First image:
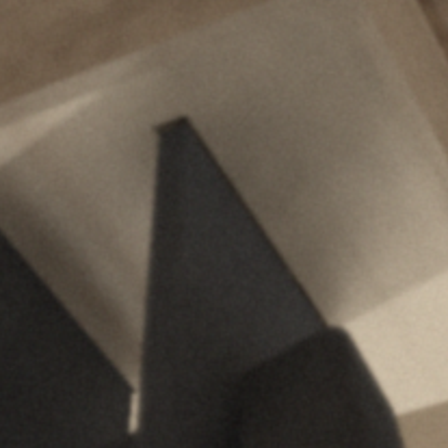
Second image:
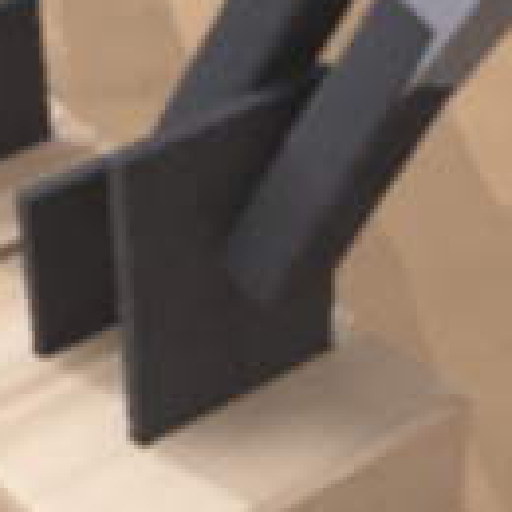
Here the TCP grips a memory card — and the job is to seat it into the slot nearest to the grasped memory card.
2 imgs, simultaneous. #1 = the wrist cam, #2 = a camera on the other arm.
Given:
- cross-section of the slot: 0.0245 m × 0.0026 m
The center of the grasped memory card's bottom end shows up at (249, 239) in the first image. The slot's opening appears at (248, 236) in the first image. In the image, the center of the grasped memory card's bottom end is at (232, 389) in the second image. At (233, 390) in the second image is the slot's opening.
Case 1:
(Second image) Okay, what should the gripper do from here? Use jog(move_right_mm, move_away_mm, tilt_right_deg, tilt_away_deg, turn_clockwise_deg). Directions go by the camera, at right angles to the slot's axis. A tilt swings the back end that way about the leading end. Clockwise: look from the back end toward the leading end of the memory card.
jog(0.1, 0.1, 0, 0, 0)
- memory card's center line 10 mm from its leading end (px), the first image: (249, 348)
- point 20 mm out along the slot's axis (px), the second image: (230, 223)
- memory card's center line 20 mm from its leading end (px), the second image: (229, 223)
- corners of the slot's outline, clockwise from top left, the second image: (125, 435), (320, 334), (337, 347), (141, 450)
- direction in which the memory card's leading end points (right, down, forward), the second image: [0.04, 0.75, 0.67]
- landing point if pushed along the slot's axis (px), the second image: (233, 391)
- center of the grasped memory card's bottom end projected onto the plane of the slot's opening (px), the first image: (249, 237)
